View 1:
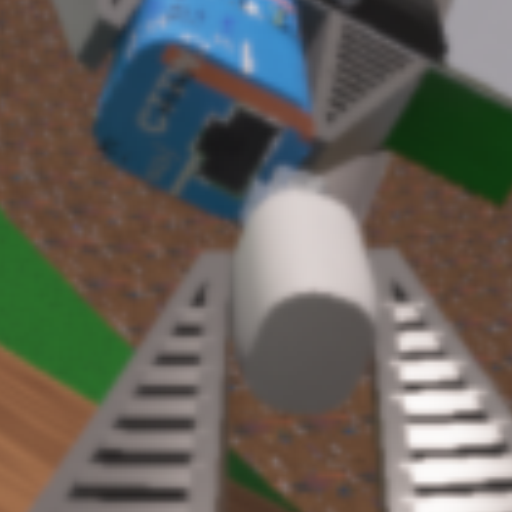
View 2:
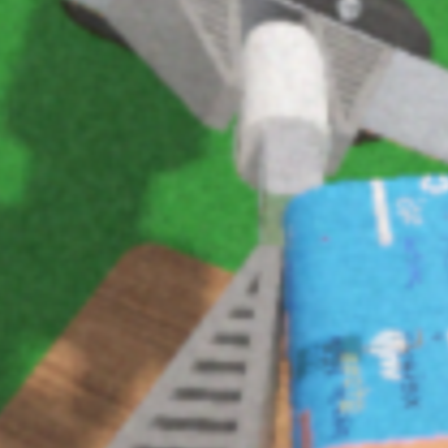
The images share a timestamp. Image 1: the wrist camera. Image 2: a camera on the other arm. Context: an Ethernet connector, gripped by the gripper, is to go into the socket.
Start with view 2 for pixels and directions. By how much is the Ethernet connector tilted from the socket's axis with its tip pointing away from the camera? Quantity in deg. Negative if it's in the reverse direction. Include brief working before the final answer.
Tip at (285, 220)
30 mm back along its center line: (280, 97)
If it were straight, that would be at (281, 102)
The difference has a component of 5.9 px nearer to the camera
At about 4.75 px/mm, that's 5.9 / 4.75 = 1.2 mm
Its rear end leans asin(1.2 / 30) = 2° that way, so its tip points further from the camera
=> 2

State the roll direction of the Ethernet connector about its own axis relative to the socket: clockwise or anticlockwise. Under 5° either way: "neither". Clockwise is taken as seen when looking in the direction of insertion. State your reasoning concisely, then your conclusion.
Across its tip, its midline runs from (255, 218) to (315, 222)
Matched to the socket, that would run from (255, 222) to (315, 218)
So it's rolled about 9° anticlockwise
=> Anticlockwise
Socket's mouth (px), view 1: (239, 151)
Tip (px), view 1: (286, 207)
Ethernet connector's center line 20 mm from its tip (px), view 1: (296, 271)
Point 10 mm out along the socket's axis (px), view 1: (239, 180)
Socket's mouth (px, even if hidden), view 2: (344, 239)
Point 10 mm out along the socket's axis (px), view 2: (339, 194)
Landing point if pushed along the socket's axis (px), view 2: (286, 252)
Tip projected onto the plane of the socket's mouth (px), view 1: (284, 186)
